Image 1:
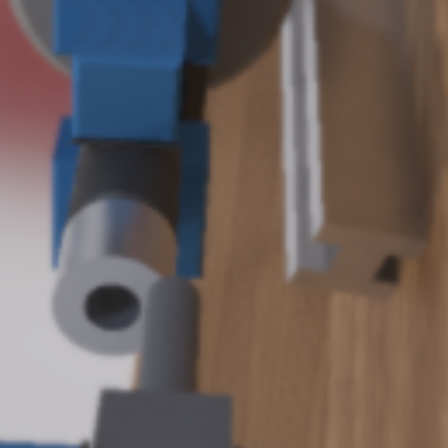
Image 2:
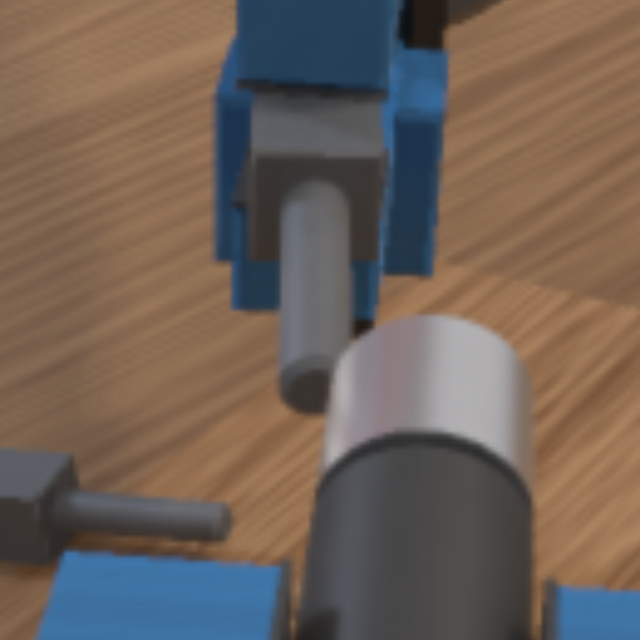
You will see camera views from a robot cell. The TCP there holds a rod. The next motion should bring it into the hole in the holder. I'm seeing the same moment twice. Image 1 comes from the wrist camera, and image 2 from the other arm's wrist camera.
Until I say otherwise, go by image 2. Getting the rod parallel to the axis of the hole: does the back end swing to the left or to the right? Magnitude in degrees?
right, 6°
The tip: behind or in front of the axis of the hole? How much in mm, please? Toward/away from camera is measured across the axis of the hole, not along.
behind, 8.6 mm
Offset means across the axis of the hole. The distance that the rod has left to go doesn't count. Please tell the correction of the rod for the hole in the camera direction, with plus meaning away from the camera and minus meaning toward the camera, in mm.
-8.6 mm
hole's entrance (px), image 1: (112, 307)
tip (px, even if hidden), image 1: (174, 296)
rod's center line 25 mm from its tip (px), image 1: (165, 414)
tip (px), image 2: (316, 392)
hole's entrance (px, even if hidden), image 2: (432, 400)
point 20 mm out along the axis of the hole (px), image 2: (442, 264)
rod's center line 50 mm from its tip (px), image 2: (314, 111)
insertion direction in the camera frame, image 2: [-0.02, 0.47, -0.88]
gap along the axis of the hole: 10.7 mm
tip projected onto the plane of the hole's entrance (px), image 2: (303, 471)
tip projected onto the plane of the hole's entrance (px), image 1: (176, 248)
